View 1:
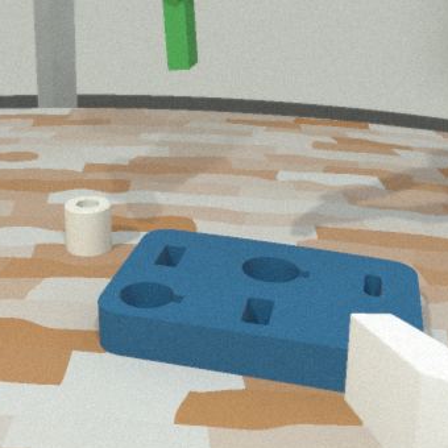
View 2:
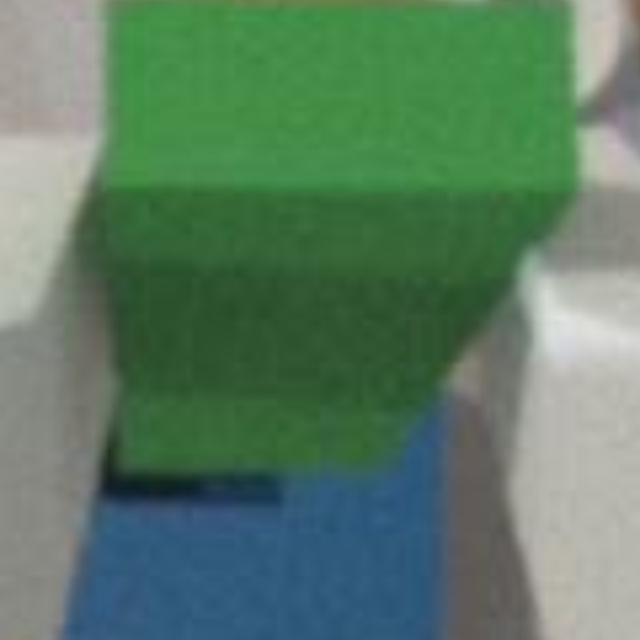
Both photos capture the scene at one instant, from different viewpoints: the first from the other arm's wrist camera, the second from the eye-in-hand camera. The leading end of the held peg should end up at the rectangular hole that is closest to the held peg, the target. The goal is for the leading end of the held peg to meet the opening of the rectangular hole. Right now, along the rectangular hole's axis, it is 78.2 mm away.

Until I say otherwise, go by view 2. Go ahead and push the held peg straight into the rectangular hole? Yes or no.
No. Swing the held peg's rear end 5° toward the bottom of the picture, pivoting on its bottom. Roll it 2° clockwise, as seen from its rear end. Move the held peg 2.2 mm to the left and 3.0 mm toward the top of the picture. Then slide it straight in.
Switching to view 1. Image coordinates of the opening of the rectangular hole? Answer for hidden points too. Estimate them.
[170, 255]
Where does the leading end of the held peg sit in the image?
[183, 66]
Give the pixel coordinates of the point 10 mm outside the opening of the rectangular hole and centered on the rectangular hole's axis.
[171, 233]
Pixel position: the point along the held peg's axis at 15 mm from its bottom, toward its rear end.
[180, 27]
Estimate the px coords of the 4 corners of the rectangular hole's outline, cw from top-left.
[166, 245], [187, 247], [176, 267], [153, 264]
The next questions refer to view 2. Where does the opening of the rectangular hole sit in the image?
[191, 461]
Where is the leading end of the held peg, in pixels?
[249, 416]
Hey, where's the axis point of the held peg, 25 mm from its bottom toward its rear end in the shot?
[272, 334]
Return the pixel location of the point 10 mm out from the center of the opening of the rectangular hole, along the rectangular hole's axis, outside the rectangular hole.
[193, 453]
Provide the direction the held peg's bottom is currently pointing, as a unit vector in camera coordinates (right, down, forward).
[-0.09, 0.23, 0.97]
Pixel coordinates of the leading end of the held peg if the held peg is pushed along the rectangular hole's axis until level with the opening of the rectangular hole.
[211, 489]
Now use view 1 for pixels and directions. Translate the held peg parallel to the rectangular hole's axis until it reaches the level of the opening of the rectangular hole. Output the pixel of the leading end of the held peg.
[179, 254]
